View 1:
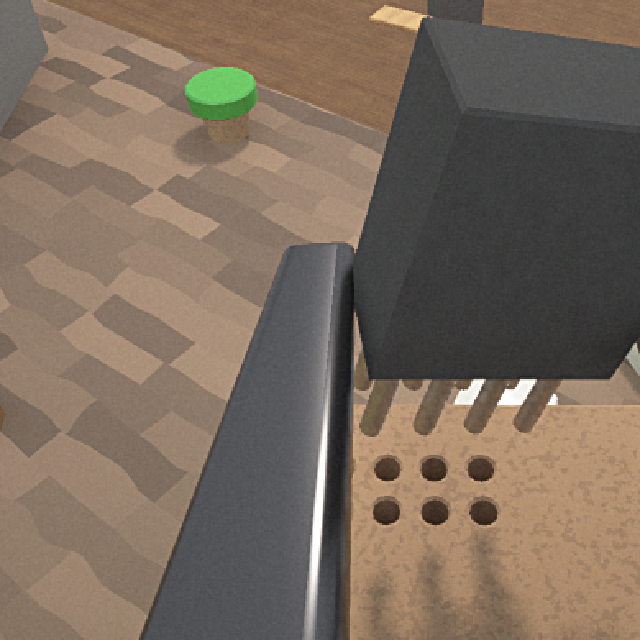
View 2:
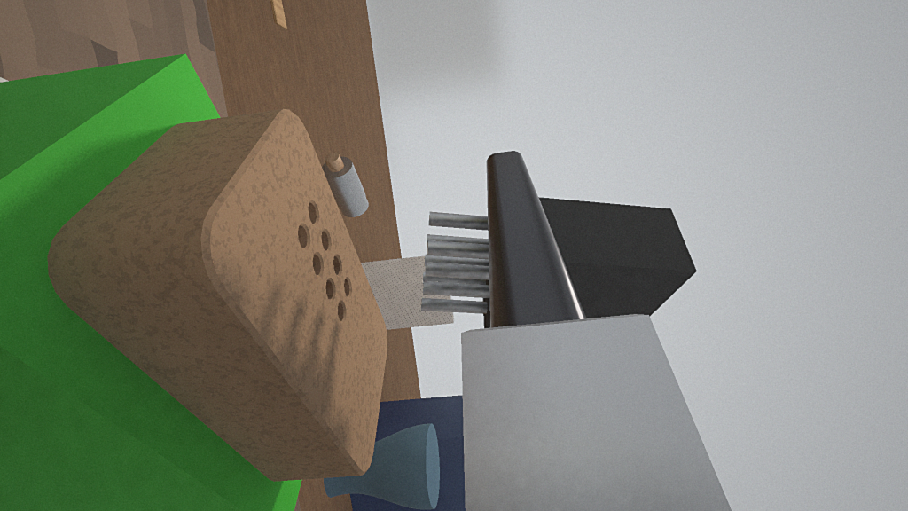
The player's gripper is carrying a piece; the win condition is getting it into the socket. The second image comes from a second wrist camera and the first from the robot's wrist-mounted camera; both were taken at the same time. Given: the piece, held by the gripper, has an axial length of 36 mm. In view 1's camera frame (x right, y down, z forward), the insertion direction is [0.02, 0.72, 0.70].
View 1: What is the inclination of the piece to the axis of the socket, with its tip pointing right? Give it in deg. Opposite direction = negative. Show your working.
Tip at (442, 403)
30 mm back along its center line: (562, 149)
If it were straight, that would be at (452, 142)
The difference has a component of 111.2 px right
At about 14.51 px/mm, that's 111.2 / 14.51 = 7.7 mm
Its back end leans asin(7.7 / 30) = 15° that way, so its tip points left
Answer: -15
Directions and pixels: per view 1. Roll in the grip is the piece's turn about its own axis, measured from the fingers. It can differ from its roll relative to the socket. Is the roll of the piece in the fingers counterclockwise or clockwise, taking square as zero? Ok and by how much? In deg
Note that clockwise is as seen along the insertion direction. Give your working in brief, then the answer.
Across its tip, its midline runs from (357, 404) to (522, 402)
Square in the fingers, that would run from (356, 392) to (525, 414)
So it's rolled about 10° counterclockwise
Answer: 10° counterclockwise
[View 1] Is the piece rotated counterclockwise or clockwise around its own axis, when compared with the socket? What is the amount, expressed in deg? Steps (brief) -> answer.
Across its tip, its midline runs from (357, 404) to (522, 402)
Matched to the socket, that would run from (356, 389) to (525, 416)
So it's rolled about 12° counterclockwise
Answer: 12° counterclockwise
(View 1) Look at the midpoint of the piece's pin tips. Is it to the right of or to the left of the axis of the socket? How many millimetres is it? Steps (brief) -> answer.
Tip at (442, 403), socket at (410, 489)
Gap along the axis ≈ 13.7 mm
Pushed straight in, it lands at (439, 479)
Its miss has a component of 28.9 px right
Scale that way ≈ 9.32 px/mm
Offset = 28.9 / 9.32 = 3.1 mm
Answer: 3.1 mm right
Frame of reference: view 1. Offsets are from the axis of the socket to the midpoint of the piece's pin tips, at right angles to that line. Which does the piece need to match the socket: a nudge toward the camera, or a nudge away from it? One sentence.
It needs a nudge toward the camera.
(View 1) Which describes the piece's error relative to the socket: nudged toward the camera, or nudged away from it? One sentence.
It's nudged away from the camera.
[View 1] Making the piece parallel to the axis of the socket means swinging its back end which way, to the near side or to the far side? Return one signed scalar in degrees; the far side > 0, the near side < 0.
-1
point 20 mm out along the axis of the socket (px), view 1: (409, 372)
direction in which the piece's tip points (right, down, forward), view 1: [-0.24, 0.71, 0.67]
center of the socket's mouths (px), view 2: (328, 264)
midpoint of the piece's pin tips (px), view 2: (425, 264)
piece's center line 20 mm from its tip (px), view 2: (553, 273)
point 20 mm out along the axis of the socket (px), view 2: (464, 250)
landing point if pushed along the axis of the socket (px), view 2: (337, 273)
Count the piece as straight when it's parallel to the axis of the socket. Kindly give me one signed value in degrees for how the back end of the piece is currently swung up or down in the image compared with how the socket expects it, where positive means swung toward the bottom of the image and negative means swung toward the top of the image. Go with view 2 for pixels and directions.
+10°
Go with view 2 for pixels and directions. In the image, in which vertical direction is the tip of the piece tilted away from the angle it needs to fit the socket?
Up
